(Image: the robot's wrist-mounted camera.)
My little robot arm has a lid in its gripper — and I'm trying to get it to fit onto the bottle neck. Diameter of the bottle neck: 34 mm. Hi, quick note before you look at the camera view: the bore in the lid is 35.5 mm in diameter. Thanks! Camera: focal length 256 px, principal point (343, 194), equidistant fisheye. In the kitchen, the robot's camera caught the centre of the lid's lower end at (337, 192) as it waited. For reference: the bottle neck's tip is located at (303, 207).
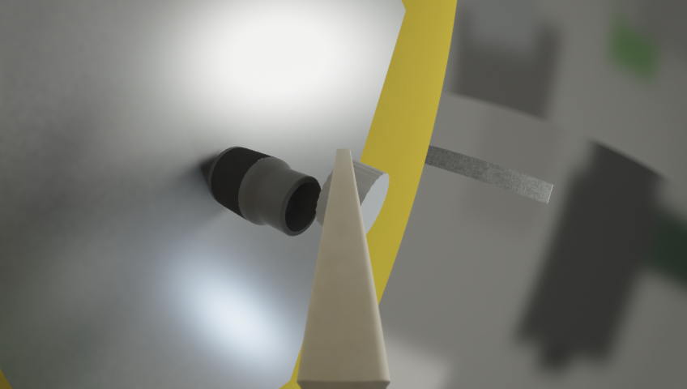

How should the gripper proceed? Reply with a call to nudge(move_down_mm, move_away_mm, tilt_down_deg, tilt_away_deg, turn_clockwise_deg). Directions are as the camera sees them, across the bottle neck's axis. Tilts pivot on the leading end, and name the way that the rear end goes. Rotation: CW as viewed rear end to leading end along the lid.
nudge(14.4, -14.1, -5, -5, 0)
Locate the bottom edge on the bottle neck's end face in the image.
(292, 235)
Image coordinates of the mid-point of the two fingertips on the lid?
(343, 187)
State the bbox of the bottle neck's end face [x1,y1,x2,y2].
[282, 178, 321, 235]
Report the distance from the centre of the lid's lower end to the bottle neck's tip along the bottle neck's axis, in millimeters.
8.8 mm
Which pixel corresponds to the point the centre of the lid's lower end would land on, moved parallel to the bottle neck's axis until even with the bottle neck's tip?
(325, 188)
